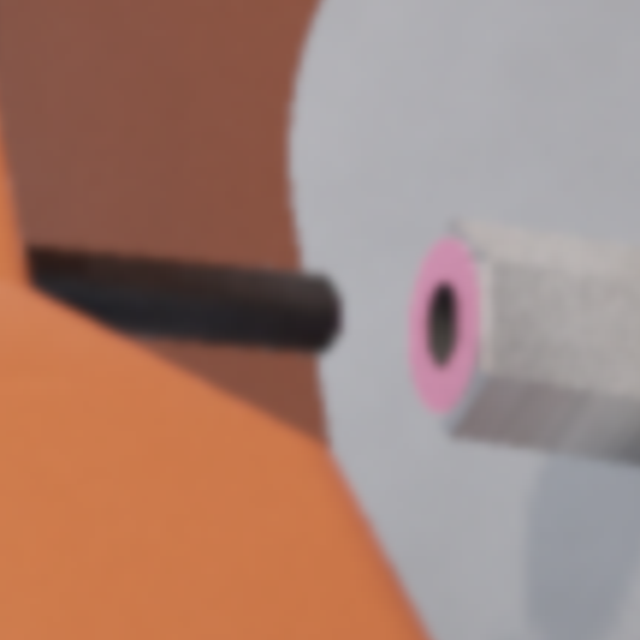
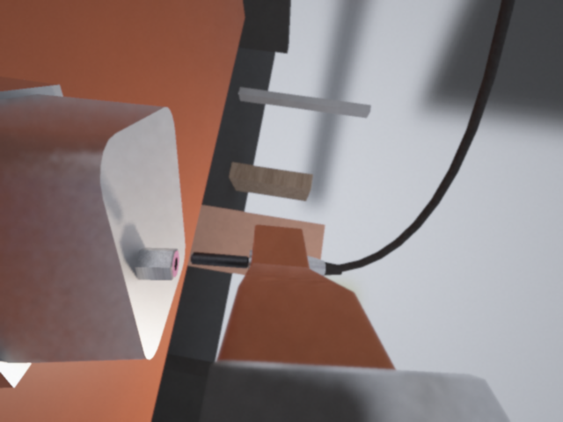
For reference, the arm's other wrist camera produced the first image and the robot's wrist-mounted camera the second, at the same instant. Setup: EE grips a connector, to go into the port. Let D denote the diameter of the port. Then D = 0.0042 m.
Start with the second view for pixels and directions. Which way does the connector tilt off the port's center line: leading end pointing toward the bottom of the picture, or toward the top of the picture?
Up

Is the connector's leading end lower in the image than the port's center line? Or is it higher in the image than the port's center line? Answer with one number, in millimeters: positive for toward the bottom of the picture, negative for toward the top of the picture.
-1.9

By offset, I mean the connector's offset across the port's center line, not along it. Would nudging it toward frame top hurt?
Yes
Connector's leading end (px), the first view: (333, 315)
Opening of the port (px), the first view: (443, 324)
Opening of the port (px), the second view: (175, 263)
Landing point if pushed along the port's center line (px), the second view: (176, 257)

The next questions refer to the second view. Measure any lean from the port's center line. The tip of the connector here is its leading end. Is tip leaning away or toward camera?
away

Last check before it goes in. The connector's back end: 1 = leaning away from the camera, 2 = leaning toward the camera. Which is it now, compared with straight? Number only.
2
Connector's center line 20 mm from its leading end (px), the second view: (255, 263)
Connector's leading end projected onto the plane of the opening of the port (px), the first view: (426, 329)
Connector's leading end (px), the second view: (191, 257)
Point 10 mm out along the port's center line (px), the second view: (208, 264)
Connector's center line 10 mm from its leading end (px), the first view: (133, 296)
